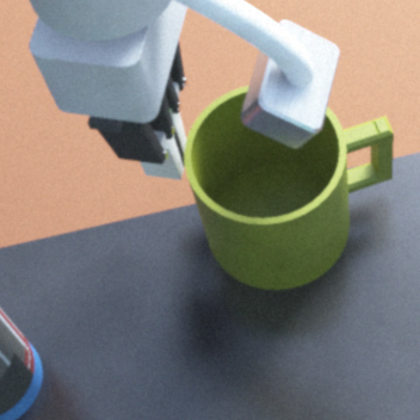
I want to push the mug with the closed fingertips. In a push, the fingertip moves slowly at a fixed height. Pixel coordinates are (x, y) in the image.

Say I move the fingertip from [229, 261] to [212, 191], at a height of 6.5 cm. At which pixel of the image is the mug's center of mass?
[282, 193]

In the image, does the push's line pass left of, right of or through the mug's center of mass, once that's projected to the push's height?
Left of it

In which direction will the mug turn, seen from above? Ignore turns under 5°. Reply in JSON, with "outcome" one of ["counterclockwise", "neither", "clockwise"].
{"outcome": "clockwise"}
